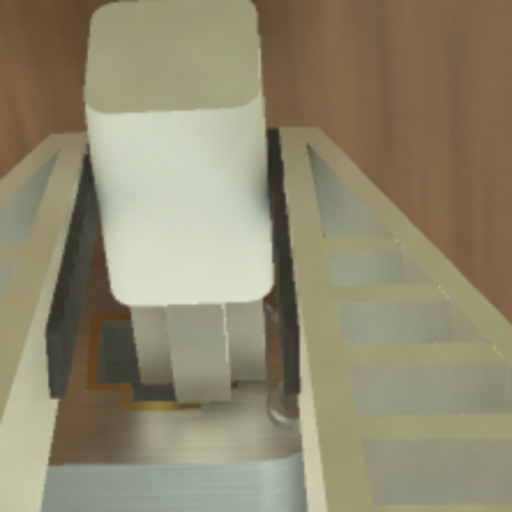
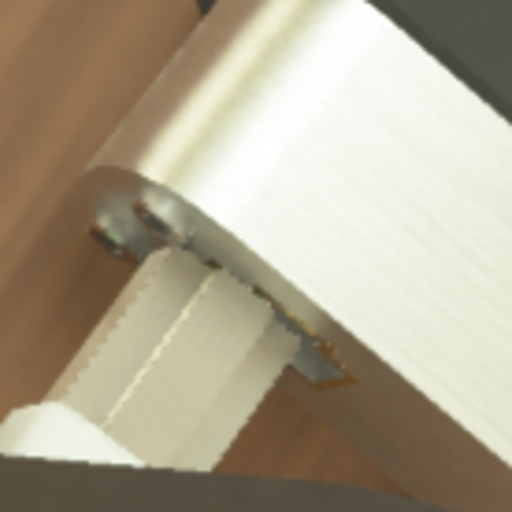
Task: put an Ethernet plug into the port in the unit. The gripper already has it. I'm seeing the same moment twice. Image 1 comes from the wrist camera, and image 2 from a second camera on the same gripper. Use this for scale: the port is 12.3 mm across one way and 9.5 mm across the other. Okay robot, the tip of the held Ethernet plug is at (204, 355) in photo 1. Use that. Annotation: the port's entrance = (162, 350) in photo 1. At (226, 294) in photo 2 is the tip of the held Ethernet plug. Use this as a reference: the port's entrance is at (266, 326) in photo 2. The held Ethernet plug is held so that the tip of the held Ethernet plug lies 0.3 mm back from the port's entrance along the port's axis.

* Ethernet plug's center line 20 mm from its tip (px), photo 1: (188, 205)
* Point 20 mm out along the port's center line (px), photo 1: (150, 202)
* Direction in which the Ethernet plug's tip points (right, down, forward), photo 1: [0.08, 0.80, 0.59]
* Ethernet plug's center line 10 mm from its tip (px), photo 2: (148, 403)
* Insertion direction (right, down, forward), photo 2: [0.60, -0.77, 0.20]
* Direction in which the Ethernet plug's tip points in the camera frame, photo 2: [0.58, -0.79, 0.19]
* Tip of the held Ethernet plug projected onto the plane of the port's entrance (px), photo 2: (229, 291)
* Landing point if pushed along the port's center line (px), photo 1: (204, 357)
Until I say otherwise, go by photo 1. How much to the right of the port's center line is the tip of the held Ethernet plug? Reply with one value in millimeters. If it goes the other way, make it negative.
4
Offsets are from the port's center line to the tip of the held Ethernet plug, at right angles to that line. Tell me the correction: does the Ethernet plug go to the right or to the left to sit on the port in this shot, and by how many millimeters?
To the left, 4 millimeters
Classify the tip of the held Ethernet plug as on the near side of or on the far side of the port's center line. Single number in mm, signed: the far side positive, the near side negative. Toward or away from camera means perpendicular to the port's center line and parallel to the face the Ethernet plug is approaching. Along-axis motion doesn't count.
-1
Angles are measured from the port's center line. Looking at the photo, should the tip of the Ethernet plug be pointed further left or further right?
It should be pointed further left.
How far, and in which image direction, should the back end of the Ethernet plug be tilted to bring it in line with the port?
2° to the right
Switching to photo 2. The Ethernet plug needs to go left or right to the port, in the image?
Right
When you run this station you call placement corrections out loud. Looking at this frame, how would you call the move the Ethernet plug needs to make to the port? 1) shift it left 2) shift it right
2
